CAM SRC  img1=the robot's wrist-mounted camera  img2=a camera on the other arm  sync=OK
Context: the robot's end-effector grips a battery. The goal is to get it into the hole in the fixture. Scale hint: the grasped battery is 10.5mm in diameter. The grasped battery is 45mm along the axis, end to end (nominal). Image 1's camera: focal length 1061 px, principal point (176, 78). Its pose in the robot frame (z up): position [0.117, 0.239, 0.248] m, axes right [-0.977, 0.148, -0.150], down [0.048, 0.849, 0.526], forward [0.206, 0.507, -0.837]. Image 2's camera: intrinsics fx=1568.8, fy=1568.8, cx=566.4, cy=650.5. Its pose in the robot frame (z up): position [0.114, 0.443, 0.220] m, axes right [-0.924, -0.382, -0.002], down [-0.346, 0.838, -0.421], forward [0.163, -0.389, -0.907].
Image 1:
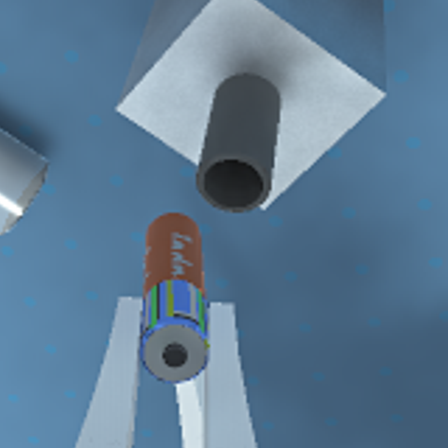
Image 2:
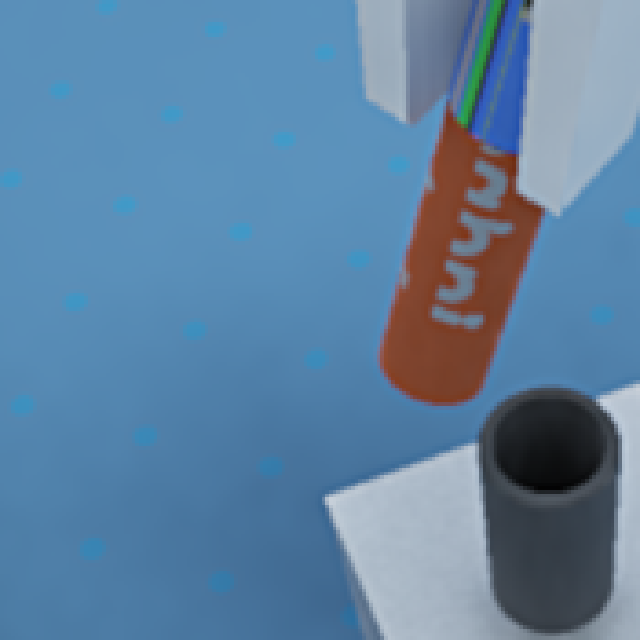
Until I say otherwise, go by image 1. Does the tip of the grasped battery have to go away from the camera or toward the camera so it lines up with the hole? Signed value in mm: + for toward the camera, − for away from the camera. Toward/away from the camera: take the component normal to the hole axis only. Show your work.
Image 1: tip at (173, 237), hole at (233, 184)
Image 2: tip at (431, 368), hole at (549, 444)
Let g be the gap along the axis, d the offset away from image 1's camera, and s the offset to the right in image 1
s ≈ -9.2 mm
In image 1 it looks 12.0 mm out along the axis: 0.62 g + 0.79 d + 0.03 s = 12.0
In image 2 it looks 7.5 mm out along the axis: 0.54 g - 0.64 d - 0.55 s = 7.5
Solving: g = 11.9 mm, d = 6.2 mm
Answer: +6.2

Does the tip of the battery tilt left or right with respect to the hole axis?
Left

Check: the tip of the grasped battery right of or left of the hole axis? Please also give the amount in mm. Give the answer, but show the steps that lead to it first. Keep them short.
Tip at (173, 237), hole at (233, 184)
Gap along the axis ≈ 11.9 mm
Pushed straight in, it lands at (182, 198)
Its miss has a component of 46.8 px left
Scale that way ≈ 5.07 px/mm
Offset = 46.8 / 5.07 = 9.2 mm
Answer: Left, 9.2 mm

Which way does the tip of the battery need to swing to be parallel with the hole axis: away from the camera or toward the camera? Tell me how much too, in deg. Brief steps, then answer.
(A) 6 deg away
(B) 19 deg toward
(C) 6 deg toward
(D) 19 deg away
Tip at (173, 237)
30 mm back along its center line: (174, 310)
If it were straight, that would be at (145, 355)
The difference has a component of 41.8 px toward the camera
At about 4.31 px/mm, that's 41.8 / 4.31 = 9.7 mm
Its tail end leans asin(9.7 / 30) = 19° that way, so its tip points away from the camera
Answer: B

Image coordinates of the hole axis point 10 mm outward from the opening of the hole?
(227, 216)

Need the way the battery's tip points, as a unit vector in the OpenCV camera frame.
[-0.01, -0.25, 0.97]

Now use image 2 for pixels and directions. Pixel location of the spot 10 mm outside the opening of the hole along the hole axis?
(548, 388)

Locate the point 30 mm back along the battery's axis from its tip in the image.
(513, 107)

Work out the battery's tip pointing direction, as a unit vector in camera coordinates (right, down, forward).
[-0.29, 0.56, 0.78]

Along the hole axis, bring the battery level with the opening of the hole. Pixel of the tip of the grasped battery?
(441, 436)

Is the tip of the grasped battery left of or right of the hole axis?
Left

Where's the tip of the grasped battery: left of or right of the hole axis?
Left
